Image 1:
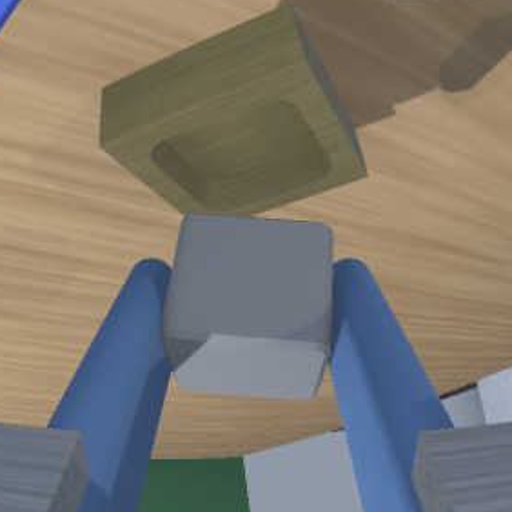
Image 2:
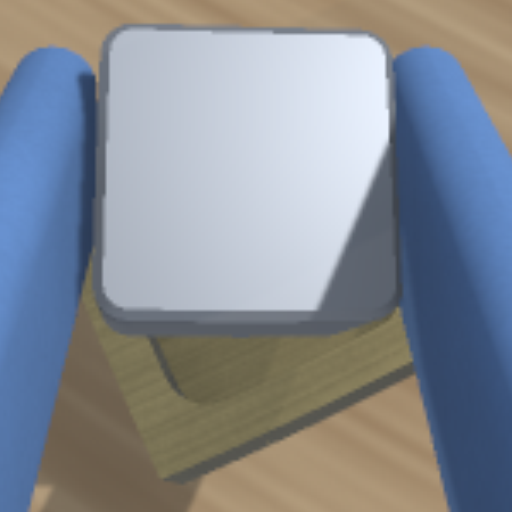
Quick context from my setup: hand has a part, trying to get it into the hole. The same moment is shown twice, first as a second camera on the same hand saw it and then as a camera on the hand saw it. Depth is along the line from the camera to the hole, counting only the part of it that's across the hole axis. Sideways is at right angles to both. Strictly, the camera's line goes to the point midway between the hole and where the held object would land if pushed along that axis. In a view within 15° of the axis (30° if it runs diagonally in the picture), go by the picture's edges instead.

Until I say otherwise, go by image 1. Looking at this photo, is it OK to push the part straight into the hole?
Not yet. Tilt the part's tail end 12 deg to the right and 8 deg away from the viewer, pivoting on its leading end. Turn it 25 deg anticlockwise, as seen from its tail end. Then guide it straight in.

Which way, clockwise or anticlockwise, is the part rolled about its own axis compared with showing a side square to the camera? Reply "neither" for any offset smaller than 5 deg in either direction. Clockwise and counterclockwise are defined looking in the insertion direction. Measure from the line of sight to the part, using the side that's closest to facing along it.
neither
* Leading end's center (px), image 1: (257, 256)
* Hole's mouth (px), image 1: (245, 162)
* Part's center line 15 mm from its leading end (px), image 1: (249, 324)
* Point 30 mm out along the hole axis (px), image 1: (262, 287)
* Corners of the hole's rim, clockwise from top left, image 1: (139, 150), (286, 90), (338, 173), (213, 216)
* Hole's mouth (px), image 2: (247, 253)
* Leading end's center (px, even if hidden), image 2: (227, 214)
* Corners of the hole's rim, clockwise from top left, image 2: (88, 199), (305, 98), (419, 305), (184, 419)
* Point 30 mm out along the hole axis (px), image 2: (216, 184)
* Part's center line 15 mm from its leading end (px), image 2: (240, 188)
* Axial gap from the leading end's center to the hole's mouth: 24 mm
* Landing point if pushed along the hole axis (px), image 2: (250, 264)
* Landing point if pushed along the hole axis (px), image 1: (243, 158)
